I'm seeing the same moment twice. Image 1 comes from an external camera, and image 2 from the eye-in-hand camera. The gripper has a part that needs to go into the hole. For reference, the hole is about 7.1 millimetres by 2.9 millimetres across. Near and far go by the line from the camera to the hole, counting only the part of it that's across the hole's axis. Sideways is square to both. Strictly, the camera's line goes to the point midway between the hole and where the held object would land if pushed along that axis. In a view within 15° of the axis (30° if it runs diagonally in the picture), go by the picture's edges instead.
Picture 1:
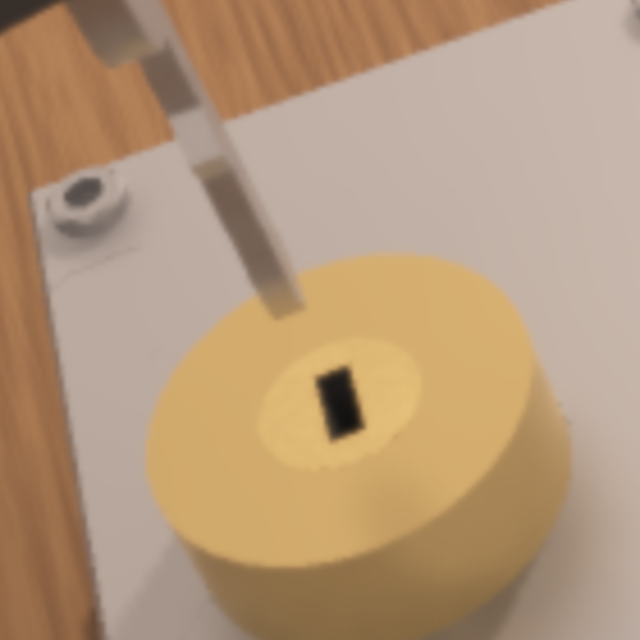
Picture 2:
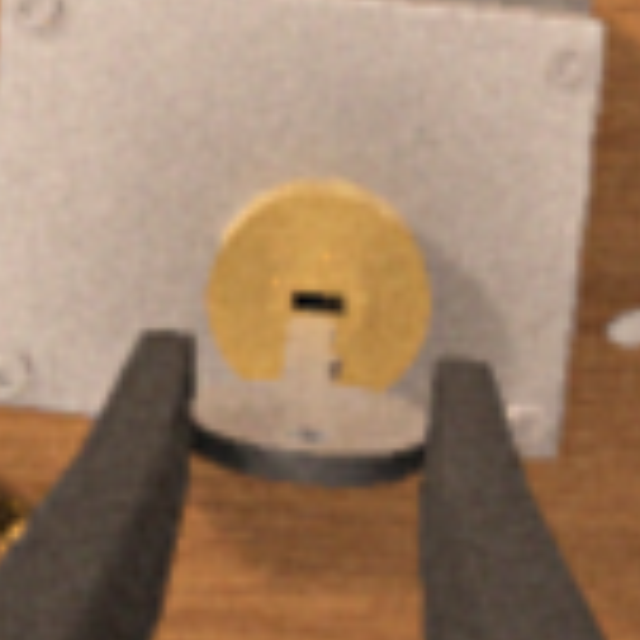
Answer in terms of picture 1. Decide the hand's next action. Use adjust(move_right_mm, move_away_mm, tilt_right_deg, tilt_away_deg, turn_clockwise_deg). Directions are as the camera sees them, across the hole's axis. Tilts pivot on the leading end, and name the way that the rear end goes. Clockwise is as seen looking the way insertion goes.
adjust(0.1, -0.1, 0, 0, 0)

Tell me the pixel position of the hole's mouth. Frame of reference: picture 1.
(339, 403)

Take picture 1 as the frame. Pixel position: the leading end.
(288, 305)

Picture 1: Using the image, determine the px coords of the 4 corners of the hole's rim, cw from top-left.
(313, 377), (349, 364), (366, 429), (330, 443)

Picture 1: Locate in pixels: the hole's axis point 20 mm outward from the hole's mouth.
(254, 236)

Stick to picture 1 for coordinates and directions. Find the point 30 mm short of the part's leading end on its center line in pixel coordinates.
(146, 30)

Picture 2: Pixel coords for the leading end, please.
(316, 324)

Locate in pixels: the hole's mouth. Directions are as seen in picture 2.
(318, 302)

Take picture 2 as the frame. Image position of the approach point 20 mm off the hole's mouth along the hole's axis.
(315, 339)

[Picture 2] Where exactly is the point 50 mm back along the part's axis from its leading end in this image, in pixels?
(307, 447)

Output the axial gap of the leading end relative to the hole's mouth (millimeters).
12.0 mm

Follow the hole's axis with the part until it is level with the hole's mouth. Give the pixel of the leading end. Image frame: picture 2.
(317, 303)

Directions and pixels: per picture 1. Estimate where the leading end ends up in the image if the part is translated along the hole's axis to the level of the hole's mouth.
(338, 403)
